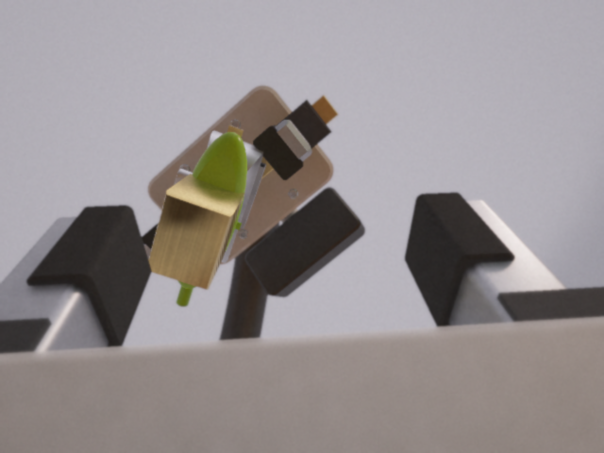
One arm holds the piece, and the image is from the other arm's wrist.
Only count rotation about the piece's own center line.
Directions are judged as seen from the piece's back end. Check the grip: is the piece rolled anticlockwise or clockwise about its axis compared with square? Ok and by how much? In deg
30.1° clockwise
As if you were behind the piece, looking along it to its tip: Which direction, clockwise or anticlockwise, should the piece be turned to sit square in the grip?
anticlockwise
